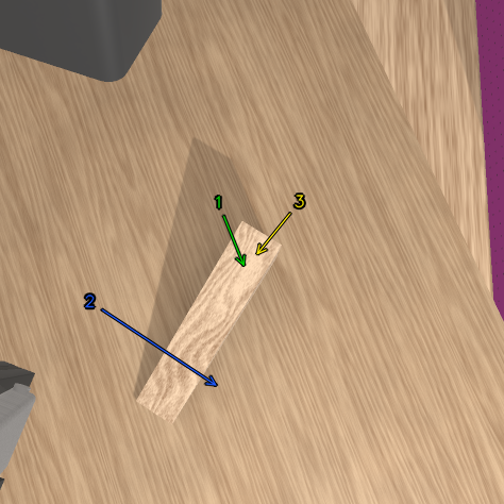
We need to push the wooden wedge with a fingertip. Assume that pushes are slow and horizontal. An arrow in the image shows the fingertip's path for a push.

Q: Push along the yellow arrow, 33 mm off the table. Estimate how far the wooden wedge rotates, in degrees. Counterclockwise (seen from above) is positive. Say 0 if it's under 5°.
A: 0
